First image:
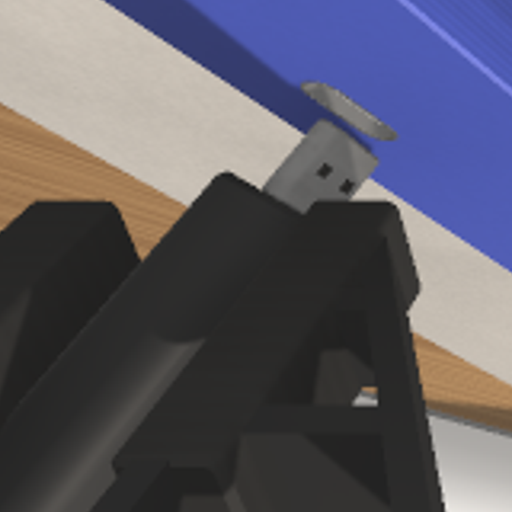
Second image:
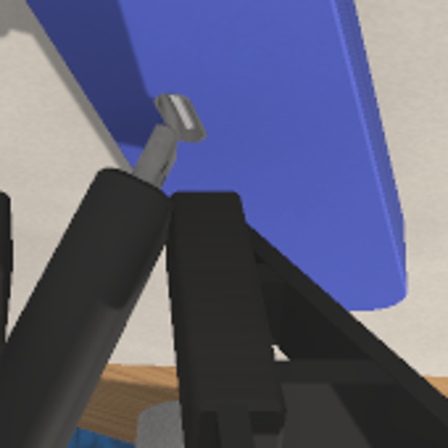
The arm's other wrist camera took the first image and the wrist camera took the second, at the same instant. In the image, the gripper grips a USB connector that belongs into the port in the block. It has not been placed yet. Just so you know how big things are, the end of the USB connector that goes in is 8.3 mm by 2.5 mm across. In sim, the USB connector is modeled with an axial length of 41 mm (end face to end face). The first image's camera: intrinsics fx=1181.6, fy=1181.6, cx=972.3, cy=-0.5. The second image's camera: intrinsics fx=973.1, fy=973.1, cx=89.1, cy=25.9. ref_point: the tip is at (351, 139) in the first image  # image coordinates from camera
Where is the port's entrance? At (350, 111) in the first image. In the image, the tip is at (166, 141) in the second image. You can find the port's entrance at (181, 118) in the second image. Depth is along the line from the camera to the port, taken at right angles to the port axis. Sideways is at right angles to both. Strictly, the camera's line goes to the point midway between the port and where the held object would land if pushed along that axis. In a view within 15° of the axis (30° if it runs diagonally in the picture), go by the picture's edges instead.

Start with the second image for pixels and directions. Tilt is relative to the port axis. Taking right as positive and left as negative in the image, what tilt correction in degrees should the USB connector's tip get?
-19°
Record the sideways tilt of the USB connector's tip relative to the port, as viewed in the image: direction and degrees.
Right, 19°
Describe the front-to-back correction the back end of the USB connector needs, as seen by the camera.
Leaning toward the camera
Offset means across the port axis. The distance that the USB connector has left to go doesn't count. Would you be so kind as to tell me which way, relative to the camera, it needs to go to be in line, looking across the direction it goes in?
Toward the camera
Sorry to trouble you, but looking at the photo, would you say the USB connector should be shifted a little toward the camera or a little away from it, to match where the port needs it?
toward
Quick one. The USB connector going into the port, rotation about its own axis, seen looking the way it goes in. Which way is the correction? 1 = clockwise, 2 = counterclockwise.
2
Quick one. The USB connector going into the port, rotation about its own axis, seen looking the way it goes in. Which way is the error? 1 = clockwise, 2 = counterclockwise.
1
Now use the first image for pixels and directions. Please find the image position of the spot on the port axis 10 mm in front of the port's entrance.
(292, 222)
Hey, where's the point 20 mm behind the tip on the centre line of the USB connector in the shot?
(175, 354)
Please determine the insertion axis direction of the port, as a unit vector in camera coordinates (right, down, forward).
[0.14, -0.81, 0.58]
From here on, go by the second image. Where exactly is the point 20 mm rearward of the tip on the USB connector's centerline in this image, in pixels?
(76, 318)
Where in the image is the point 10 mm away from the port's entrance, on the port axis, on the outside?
(171, 209)
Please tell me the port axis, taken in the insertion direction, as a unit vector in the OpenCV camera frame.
[0.14, -0.81, 0.58]
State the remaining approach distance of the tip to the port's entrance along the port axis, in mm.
0.8 mm
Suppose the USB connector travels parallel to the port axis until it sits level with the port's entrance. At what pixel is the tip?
(167, 134)
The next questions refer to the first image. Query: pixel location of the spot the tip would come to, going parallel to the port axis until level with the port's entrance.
(356, 131)
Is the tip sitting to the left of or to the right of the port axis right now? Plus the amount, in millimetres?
1.1 mm right
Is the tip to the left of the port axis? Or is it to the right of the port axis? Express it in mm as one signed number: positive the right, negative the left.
1.1
